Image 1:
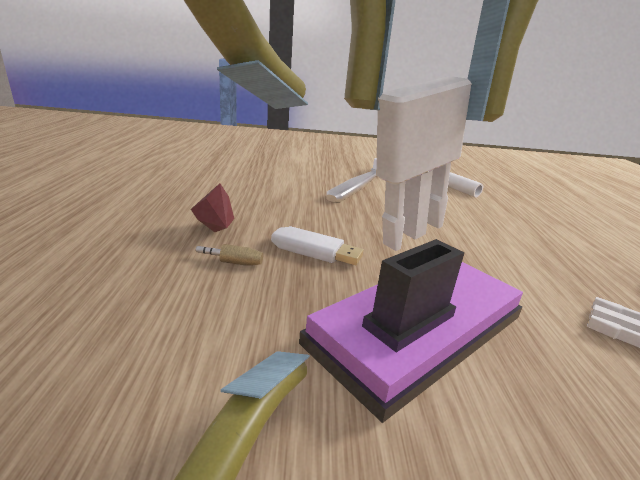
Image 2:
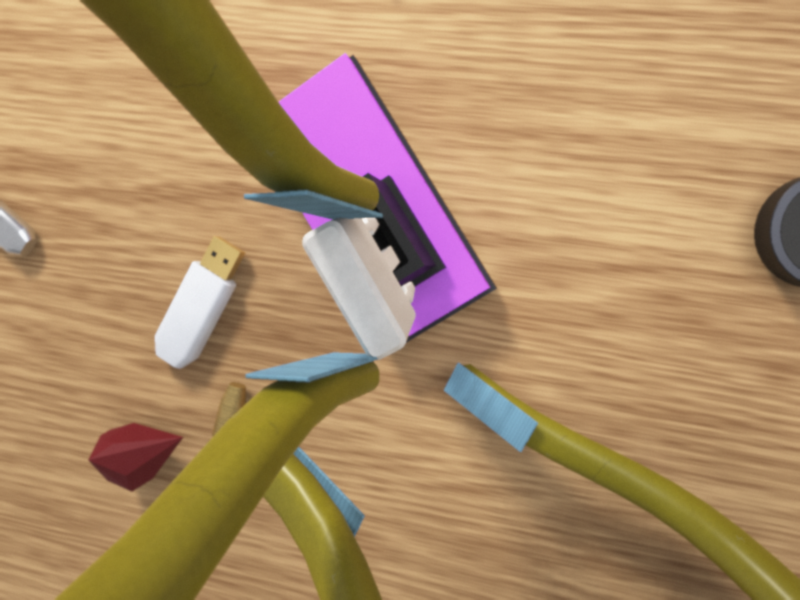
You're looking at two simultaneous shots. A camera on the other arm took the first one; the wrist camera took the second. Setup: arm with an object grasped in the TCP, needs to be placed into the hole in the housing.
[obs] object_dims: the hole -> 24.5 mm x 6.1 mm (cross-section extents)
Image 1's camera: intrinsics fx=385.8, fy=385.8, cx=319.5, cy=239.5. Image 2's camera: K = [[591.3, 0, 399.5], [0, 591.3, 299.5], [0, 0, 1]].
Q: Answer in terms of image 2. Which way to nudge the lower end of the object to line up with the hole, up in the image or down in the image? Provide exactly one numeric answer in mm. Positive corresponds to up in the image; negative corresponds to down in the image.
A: 8.0
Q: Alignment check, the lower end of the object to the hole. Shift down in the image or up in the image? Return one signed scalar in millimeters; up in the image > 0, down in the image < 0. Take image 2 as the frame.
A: 8.0
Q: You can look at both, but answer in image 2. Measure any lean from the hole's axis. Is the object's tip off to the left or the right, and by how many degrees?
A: The left, 4.7°
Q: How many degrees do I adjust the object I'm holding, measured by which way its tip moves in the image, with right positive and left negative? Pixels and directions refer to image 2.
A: 4.7°
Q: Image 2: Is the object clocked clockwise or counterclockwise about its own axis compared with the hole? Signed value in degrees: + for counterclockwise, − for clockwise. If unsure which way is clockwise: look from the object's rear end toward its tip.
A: -3.3
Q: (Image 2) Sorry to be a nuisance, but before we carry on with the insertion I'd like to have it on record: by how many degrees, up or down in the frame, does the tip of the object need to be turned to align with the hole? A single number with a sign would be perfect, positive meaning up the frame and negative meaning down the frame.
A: -8.9°
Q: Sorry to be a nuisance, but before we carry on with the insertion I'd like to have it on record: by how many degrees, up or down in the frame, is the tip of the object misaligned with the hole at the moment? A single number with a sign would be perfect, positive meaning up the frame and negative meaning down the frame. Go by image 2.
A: +8.9°
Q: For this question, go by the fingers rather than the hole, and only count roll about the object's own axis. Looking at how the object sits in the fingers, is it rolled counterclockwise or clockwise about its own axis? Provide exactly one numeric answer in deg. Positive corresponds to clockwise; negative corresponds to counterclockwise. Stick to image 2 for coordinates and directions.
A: -28.2
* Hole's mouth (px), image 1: [424, 256]
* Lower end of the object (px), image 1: [413, 234]
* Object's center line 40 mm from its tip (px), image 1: [425, 103]
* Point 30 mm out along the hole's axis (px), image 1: [445, 171]
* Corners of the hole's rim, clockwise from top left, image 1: [394, 261], [438, 244], [452, 251], [409, 270]
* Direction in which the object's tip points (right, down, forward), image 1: [0.06, 0.84, 0.54]
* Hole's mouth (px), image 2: [378, 230]
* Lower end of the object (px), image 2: [386, 258]
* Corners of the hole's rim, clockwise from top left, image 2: [346, 199], [364, 187], [409, 261], [391, 273]
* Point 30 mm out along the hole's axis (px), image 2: [347, 222]
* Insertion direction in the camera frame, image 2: [0.20, -0.06, 0.98]
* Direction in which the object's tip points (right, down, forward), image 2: [0.12, -0.21, 0.97]
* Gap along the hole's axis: 10.5 mm
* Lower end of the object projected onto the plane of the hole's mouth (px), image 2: [394, 259]
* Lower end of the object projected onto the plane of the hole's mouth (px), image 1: [407, 263]
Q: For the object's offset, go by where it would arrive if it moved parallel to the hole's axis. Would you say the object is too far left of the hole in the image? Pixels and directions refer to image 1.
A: Yes
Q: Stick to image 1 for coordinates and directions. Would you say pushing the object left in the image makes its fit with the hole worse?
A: Yes
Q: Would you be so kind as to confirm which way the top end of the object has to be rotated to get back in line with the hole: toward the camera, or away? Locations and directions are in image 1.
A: Away
